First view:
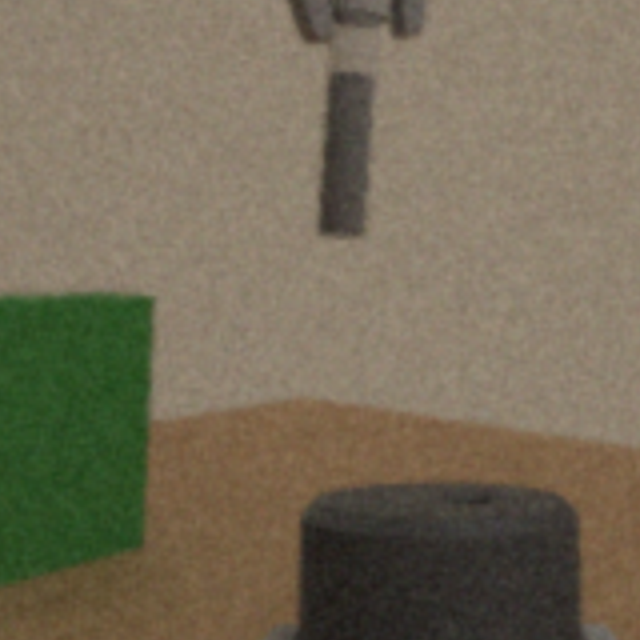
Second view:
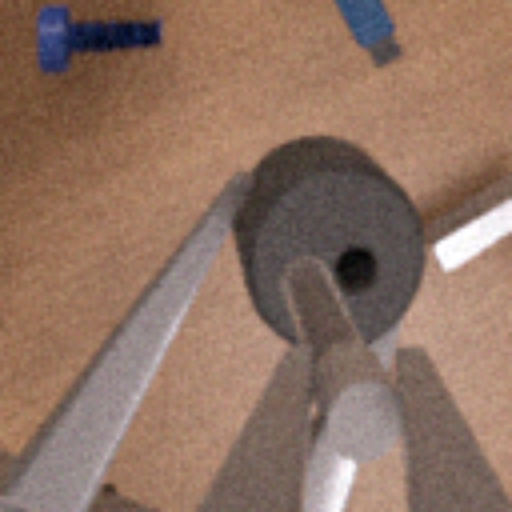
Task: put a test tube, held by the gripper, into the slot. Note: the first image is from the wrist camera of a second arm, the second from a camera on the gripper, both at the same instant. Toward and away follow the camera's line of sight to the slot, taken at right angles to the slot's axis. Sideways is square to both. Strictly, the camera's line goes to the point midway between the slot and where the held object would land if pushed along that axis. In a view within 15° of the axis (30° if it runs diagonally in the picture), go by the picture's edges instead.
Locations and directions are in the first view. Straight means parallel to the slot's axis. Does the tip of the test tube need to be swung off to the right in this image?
Yes.
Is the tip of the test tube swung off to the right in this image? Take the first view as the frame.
No.
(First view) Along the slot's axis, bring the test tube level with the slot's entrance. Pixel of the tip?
(335, 495)
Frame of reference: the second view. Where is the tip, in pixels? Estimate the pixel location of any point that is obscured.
(304, 277)
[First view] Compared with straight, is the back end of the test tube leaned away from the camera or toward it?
Toward the camera
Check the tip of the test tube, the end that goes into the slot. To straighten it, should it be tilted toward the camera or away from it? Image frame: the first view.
Toward the camera
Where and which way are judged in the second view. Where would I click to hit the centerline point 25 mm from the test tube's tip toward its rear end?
(327, 332)
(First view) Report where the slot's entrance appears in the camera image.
(472, 498)
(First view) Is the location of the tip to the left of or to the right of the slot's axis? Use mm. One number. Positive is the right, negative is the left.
-24.0
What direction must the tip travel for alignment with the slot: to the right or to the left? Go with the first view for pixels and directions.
Right
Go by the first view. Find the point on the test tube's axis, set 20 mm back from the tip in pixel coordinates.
(348, 132)
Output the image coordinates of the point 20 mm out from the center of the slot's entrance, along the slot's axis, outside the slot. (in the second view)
(373, 296)
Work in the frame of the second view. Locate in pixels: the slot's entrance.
(356, 269)
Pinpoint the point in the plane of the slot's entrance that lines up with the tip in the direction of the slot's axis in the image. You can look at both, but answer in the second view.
(278, 219)
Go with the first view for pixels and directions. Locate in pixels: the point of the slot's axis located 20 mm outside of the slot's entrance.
(471, 380)
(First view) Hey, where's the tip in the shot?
(340, 238)
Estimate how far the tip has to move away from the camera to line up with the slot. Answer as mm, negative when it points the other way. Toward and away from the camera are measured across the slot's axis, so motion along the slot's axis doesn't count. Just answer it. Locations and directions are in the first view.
-4.1
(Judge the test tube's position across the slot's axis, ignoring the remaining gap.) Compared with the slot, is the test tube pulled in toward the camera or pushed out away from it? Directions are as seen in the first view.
Pushed out
